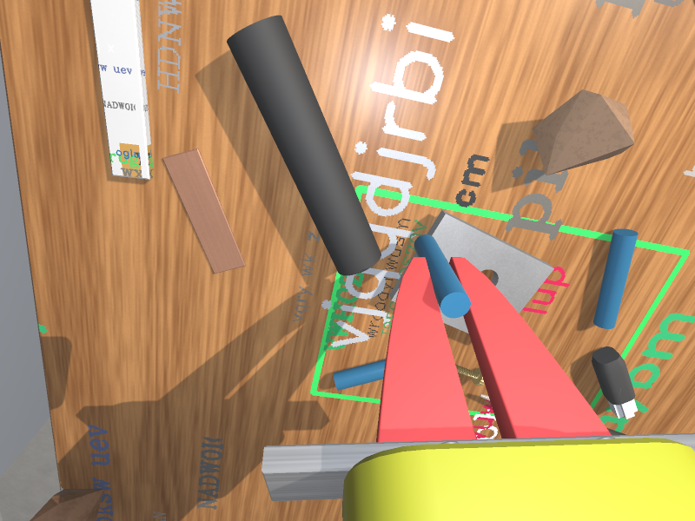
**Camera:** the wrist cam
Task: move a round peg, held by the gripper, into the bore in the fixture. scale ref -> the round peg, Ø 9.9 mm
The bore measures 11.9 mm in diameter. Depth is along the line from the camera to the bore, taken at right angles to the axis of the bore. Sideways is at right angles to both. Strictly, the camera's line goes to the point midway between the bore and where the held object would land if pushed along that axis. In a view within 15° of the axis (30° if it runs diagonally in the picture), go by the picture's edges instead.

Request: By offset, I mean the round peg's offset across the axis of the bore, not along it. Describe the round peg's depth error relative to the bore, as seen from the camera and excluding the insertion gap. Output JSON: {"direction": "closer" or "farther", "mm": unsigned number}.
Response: {"direction": "closer", "mm": 35.3}
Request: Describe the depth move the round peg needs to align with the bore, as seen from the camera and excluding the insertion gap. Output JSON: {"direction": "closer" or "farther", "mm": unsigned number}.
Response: {"direction": "farther", "mm": 35.3}
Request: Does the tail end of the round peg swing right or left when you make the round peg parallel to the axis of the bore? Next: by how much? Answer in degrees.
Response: 2° right
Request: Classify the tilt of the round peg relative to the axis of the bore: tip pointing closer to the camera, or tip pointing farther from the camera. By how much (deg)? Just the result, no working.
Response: 2° farther
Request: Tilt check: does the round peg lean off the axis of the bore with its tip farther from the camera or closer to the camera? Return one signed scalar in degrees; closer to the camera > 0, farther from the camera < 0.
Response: -2
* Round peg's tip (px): (425, 244)
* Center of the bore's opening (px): (486, 280)
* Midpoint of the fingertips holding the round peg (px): (436, 262)
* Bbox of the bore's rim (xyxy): [473, 269, 498, 291]
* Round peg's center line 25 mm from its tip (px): (437, 268)
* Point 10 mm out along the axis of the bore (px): (494, 290)
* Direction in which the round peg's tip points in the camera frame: [-0.01, -0.42, 0.91]
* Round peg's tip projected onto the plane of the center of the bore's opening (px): (423, 242)
